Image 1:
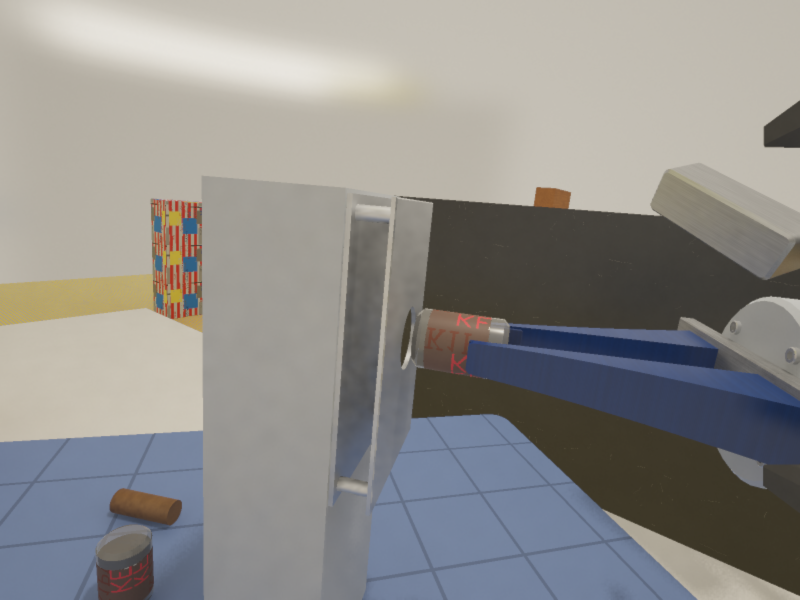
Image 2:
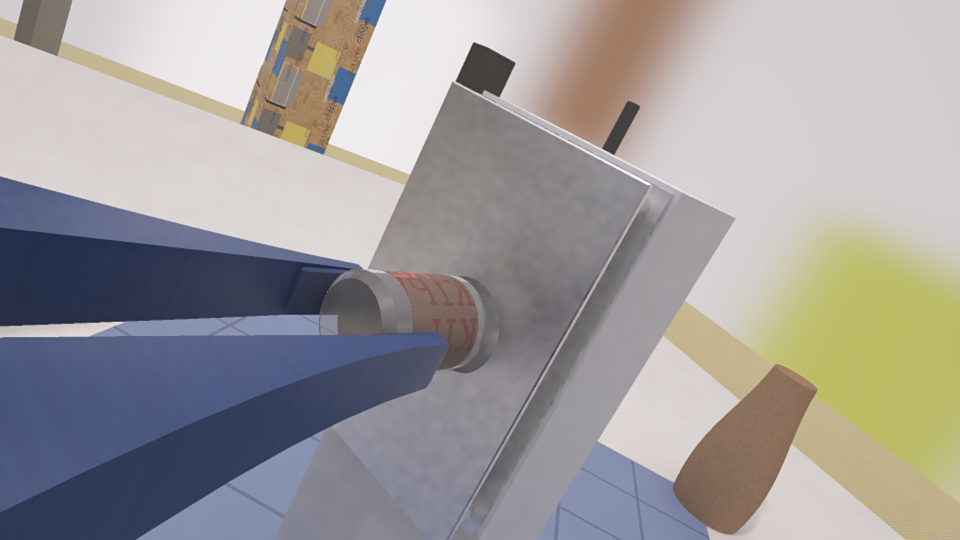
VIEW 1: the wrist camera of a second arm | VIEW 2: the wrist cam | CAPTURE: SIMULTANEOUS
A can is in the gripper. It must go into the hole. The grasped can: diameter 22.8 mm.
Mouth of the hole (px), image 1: (408, 338)
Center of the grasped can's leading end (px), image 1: (416, 336)
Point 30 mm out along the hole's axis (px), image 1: (486, 350)
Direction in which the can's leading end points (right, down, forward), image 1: [-0.97, -0.13, 0.21]
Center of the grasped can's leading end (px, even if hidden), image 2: (453, 321)
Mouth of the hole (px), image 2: (459, 324)
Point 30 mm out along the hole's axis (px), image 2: (372, 327)
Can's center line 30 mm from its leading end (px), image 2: (363, 323)
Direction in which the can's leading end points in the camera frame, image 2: [0.59, 0.05, 0.81]
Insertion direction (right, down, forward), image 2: [0.59, 0.05, 0.81]
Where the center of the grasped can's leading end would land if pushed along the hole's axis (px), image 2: (461, 321)
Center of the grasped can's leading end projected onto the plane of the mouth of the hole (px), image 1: (408, 335)

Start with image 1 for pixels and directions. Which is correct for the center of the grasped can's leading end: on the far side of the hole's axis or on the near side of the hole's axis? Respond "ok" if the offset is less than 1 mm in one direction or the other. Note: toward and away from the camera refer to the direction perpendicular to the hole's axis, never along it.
ok

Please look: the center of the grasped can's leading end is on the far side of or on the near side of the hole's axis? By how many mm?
Near side, 0.2 mm

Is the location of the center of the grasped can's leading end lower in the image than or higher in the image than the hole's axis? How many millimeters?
Higher, 1.0 mm

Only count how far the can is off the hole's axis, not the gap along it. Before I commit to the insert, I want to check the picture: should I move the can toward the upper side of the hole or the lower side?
Move it toward the lower side in the picture.

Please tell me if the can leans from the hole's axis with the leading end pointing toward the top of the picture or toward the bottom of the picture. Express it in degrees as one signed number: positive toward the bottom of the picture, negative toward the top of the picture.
0.0
